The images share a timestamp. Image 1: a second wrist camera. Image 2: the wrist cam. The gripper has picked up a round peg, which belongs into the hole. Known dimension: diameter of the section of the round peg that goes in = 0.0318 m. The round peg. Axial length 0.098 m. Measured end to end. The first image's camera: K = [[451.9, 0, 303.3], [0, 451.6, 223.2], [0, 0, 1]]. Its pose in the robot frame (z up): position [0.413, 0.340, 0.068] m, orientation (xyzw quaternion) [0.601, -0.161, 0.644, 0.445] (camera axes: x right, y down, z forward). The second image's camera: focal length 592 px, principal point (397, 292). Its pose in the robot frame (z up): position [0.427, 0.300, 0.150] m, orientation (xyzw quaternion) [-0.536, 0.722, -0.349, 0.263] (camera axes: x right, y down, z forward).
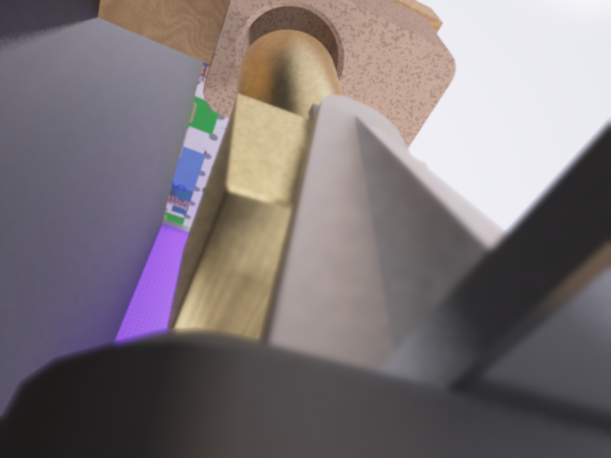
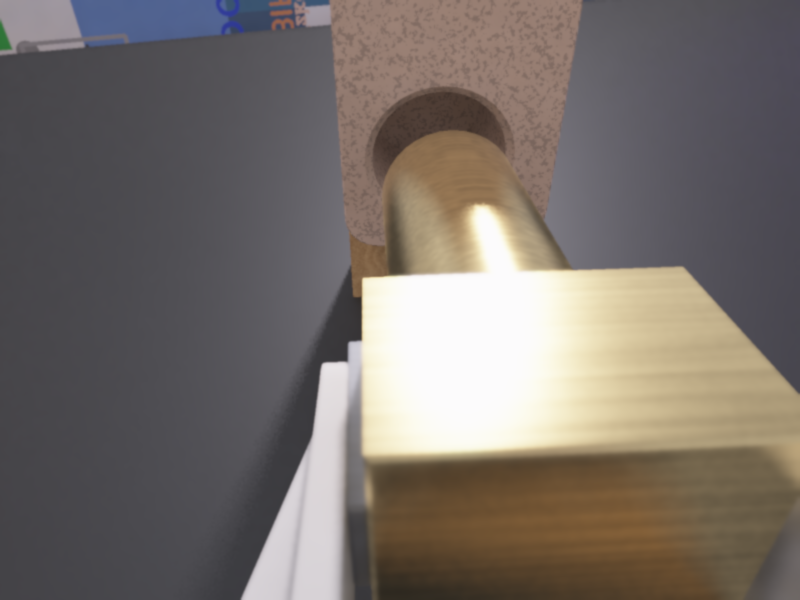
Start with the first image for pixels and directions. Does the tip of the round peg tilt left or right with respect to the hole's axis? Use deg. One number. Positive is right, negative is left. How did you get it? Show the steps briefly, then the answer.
Tip at (287, 77)
50 mm back along its center line: (293, 157)
If it were straight, that would be at (275, 151)
The difference has a component of 18.7 px right
At about 4.08 px/mm, that's 18.7 / 4.08 = 4.6 mm
Its tail end leans asin(4.6 / 50) = 5° that way, so its tip points left
Answer: -5
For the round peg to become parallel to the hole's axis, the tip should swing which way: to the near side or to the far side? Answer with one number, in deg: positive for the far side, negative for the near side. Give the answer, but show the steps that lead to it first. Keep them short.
Tip at (287, 77)
50 mm back along its center line: (293, 157)
If it were straight, that would be at (275, 151)
The difference has a component of 3.5 px to the far side
At about 3.58 px/mm, that's 3.5 / 3.58 = 1.0 mm
Its tail end leans asin(1.0 / 50) = 1° that way, so its tip points to the near side
Answer: 1
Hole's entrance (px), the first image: (289, 60)
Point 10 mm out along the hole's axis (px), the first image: (288, 69)
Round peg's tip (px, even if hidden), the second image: (448, 193)
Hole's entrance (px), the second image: (440, 161)
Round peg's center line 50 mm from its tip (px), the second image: (484, 312)
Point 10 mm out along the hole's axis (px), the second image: (444, 179)
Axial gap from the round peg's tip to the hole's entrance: 17.3 mm
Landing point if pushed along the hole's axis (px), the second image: (440, 161)
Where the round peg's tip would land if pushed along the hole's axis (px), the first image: (289, 60)
